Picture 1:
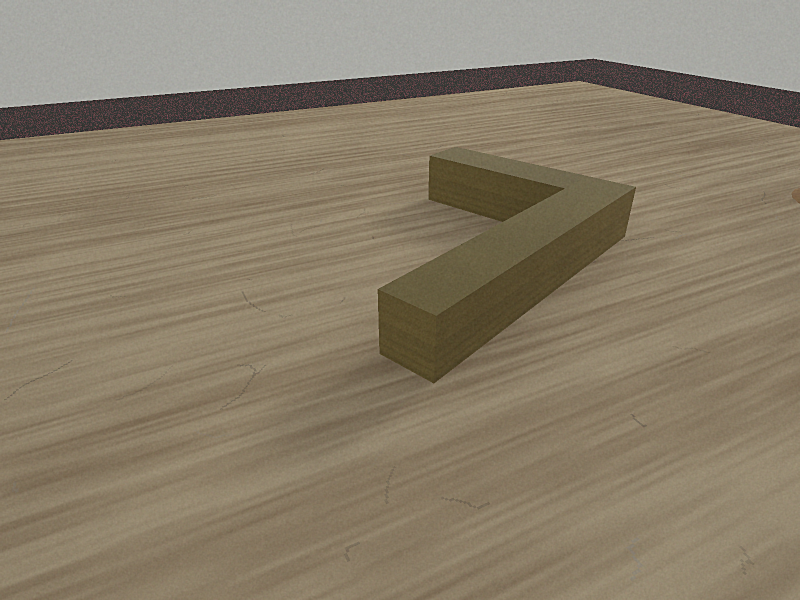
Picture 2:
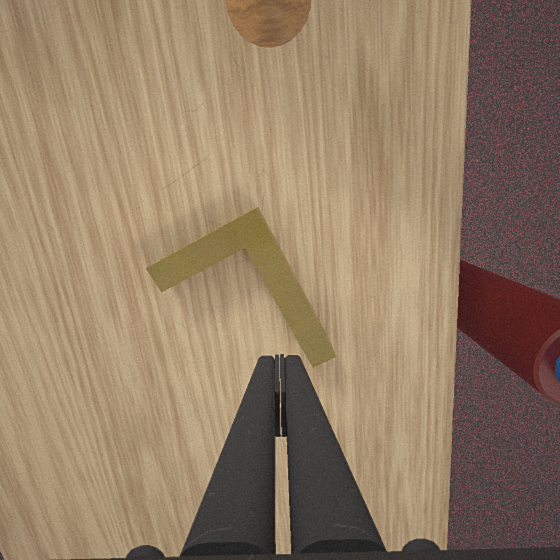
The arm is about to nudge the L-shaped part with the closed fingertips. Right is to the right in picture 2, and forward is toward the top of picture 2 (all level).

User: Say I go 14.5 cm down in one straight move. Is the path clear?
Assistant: Yes.
